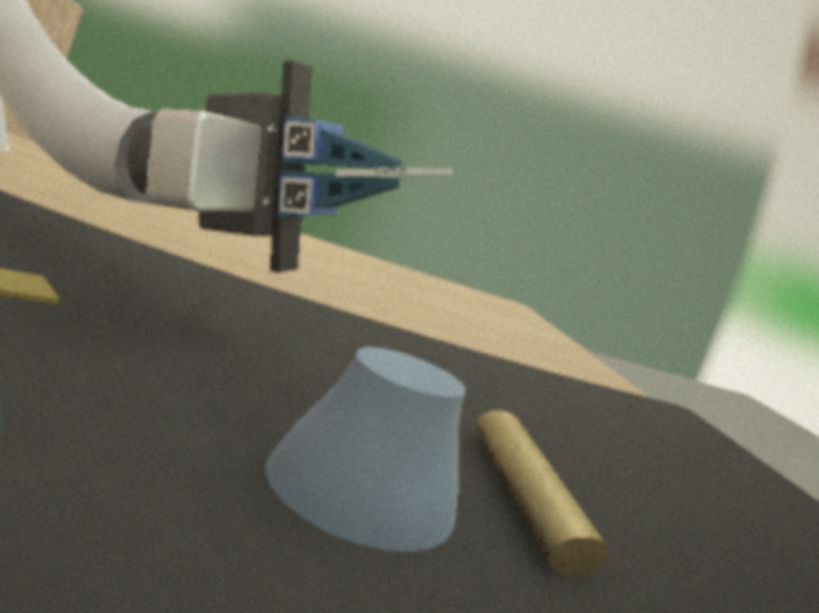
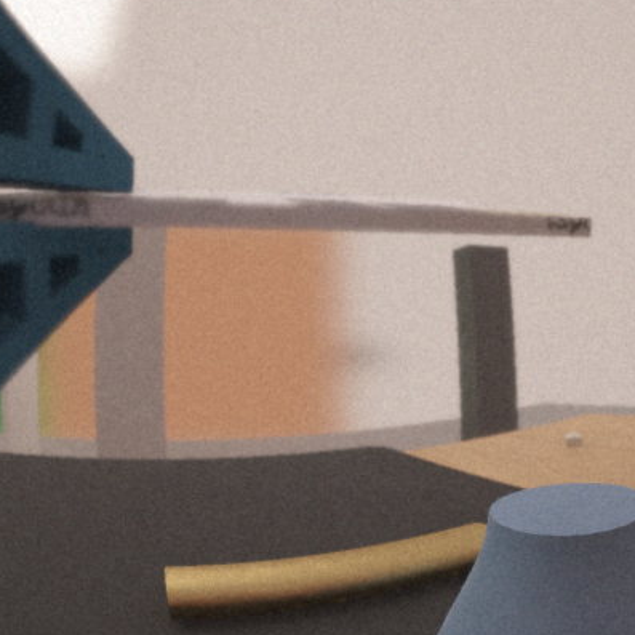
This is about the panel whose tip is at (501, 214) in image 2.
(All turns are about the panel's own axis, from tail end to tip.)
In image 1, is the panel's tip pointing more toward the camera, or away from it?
toward
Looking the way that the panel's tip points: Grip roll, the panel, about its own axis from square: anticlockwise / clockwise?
clockwise
